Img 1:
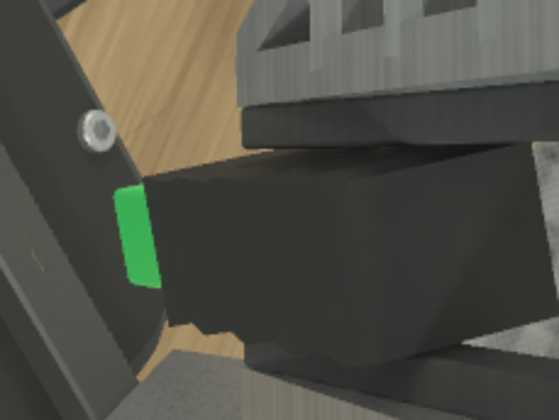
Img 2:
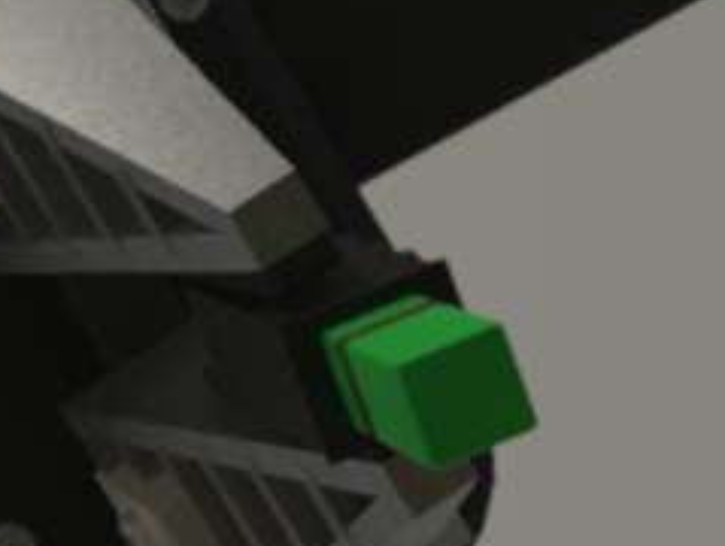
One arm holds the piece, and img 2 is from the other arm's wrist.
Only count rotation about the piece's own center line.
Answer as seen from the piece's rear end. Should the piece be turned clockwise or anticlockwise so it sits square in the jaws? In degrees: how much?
clockwise, 10 degrees
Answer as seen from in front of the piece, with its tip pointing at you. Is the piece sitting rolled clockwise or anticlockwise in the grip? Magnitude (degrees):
clockwise, 10 degrees
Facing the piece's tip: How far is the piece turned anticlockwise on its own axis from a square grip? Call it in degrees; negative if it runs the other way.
-10
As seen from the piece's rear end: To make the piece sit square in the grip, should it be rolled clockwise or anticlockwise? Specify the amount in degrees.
clockwise, 10 degrees
